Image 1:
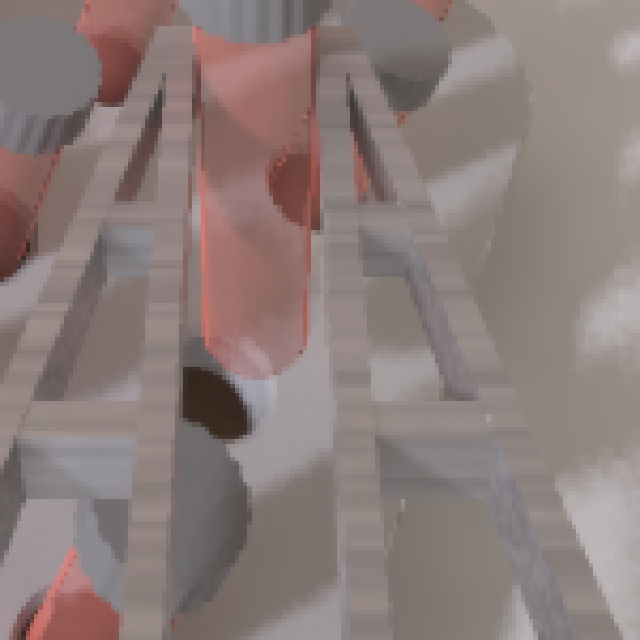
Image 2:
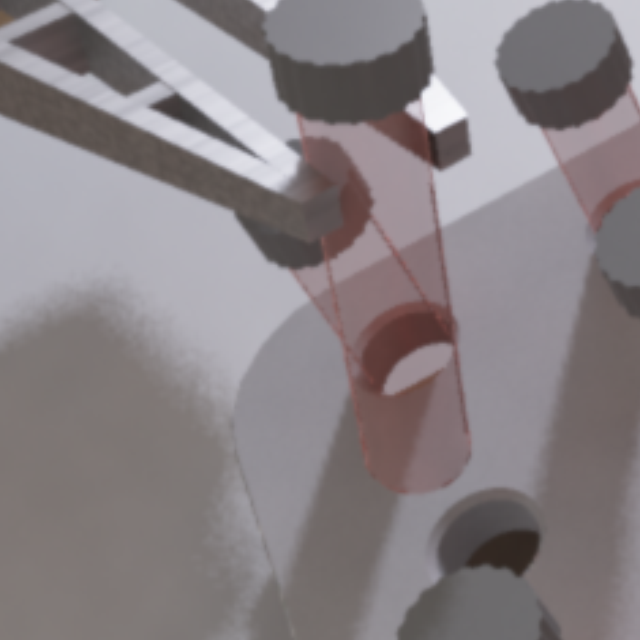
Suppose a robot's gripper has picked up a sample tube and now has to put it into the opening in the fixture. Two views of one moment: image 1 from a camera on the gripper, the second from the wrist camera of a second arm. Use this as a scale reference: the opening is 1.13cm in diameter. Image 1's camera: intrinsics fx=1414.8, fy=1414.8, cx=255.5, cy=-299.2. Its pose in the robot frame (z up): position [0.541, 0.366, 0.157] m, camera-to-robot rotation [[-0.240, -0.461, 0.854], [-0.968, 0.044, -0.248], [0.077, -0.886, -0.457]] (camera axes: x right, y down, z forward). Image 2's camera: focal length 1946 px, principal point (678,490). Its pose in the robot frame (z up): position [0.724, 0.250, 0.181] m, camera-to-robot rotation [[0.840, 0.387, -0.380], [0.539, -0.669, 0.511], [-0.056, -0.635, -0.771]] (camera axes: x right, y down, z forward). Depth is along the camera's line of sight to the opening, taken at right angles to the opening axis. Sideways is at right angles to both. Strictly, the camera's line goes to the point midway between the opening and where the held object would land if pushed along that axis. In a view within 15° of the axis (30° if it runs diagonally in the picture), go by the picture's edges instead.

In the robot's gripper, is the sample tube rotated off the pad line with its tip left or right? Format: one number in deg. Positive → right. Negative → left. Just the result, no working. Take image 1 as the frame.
0
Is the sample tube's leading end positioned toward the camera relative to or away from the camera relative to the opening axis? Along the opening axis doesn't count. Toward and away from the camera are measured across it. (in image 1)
Toward
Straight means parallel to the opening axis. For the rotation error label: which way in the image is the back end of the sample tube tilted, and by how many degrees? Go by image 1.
Left, 18°
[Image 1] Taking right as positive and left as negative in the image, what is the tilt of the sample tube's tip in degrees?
18°
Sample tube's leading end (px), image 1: (255,335)
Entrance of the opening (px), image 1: (218,382)
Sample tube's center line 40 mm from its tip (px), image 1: (255,23)
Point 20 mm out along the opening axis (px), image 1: (280,270)
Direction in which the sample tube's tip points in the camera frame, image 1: [0.00, 0.87, 0.49]
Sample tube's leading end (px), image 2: (419,459)
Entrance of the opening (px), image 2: (484,542)
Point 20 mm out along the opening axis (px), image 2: (404,432)
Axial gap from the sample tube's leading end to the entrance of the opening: 0.0129 m
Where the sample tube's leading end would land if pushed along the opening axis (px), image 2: (470,528)
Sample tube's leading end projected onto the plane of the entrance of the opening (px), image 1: (216,406)
